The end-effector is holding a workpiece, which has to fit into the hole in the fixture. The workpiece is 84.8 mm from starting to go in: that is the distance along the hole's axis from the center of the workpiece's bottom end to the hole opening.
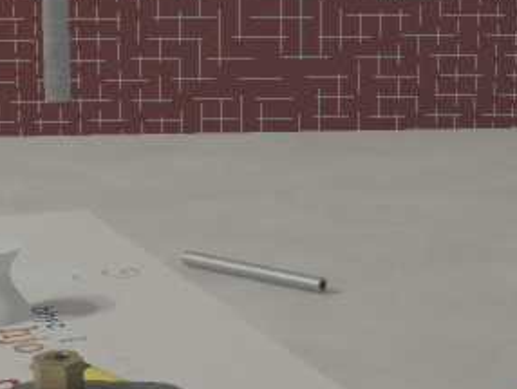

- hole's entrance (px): (57, 356)
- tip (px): (57, 100)
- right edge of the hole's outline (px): (70, 356)
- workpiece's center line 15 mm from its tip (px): (56, 51)
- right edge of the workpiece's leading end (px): (70, 100)
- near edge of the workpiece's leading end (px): (58, 102)
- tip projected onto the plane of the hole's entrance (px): (69, 359)
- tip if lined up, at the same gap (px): (46, 99)

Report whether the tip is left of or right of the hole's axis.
right

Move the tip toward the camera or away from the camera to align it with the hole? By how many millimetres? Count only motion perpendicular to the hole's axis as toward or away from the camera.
4 mm away
